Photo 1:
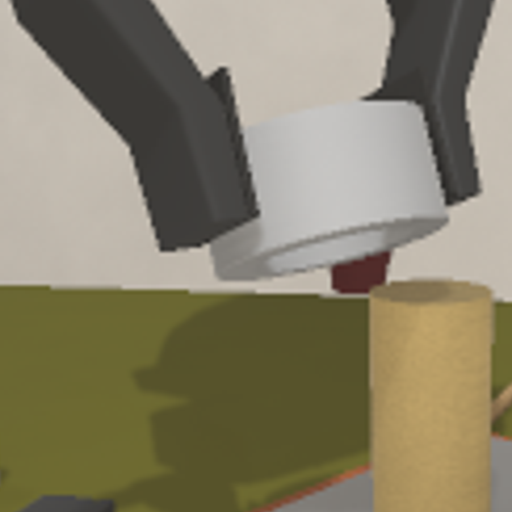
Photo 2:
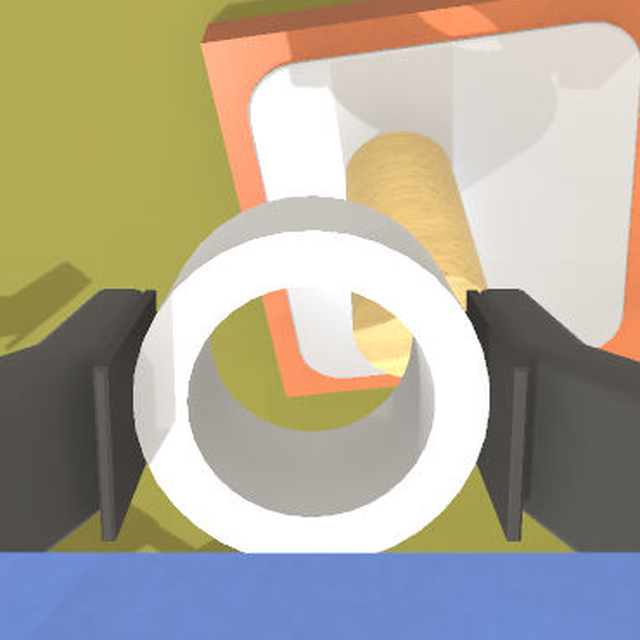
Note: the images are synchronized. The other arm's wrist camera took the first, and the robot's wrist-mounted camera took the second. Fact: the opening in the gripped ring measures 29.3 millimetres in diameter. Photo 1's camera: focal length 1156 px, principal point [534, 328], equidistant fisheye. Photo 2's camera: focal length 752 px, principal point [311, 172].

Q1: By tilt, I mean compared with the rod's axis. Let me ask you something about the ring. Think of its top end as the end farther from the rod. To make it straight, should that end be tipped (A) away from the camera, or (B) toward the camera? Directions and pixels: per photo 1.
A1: B
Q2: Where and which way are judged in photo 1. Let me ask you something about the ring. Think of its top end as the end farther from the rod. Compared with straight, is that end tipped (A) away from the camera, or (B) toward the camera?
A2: A
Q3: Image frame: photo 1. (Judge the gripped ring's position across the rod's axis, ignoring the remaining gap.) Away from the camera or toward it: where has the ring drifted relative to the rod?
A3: Toward it
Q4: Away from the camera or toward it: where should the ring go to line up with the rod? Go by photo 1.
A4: Away from it
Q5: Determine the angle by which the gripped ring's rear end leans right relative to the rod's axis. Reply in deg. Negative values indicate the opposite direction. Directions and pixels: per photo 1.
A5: -13
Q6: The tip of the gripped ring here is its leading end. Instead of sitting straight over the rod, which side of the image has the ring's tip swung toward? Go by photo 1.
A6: Right
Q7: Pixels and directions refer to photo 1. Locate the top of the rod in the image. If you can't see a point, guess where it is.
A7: [430, 291]
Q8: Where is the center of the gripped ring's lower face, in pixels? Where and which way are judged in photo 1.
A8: [333, 251]
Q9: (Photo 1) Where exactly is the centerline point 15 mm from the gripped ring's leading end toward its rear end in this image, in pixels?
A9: [314, 169]
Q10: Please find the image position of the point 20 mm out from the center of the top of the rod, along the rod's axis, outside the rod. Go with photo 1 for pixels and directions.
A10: [431, 182]
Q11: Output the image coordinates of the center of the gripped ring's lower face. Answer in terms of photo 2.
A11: [311, 337]
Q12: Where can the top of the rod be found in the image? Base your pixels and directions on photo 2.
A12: [424, 327]
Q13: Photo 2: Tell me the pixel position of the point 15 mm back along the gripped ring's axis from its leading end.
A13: [311, 383]
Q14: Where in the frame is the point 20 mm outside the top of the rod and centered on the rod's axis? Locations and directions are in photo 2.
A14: [441, 429]
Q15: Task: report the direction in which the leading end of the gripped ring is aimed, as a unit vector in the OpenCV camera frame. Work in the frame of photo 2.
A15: [0.00, -0.17, 0.99]
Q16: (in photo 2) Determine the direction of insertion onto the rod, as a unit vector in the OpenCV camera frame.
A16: [0.01, -0.51, 0.86]
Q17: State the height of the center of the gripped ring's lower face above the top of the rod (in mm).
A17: 8.8 mm
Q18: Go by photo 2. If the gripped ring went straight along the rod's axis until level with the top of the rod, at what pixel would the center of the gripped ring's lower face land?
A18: [311, 297]
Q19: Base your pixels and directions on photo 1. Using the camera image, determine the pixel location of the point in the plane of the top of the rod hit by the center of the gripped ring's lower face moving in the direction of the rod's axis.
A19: [334, 300]
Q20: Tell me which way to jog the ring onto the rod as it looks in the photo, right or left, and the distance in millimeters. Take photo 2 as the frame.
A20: Right, 17.1 millimeters
